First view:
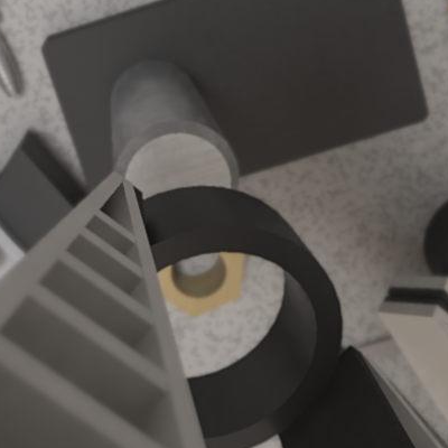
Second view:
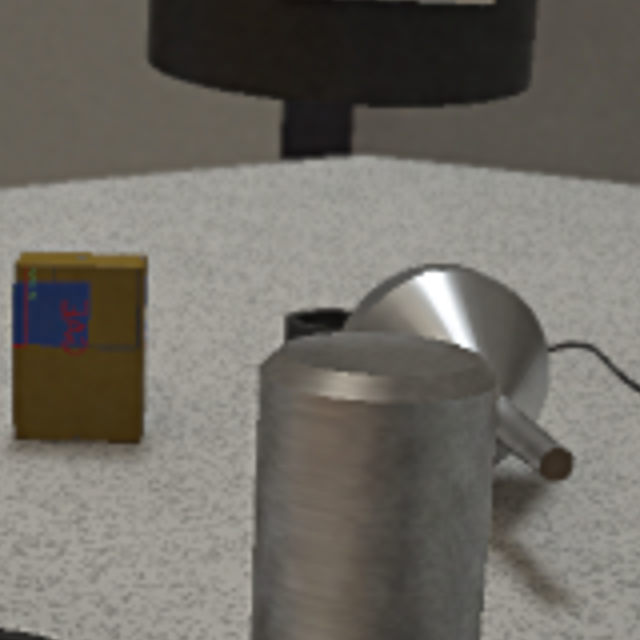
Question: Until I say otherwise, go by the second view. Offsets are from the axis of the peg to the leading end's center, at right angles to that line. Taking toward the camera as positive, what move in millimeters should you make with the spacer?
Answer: -3.6 mm

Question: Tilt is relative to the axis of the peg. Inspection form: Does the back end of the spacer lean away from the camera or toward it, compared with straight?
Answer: The back end leans 8.2° toward the camera.

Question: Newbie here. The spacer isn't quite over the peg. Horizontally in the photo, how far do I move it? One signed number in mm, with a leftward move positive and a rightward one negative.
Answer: -5.4 mm

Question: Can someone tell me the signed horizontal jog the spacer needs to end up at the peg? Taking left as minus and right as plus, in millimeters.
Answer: +5.4 mm
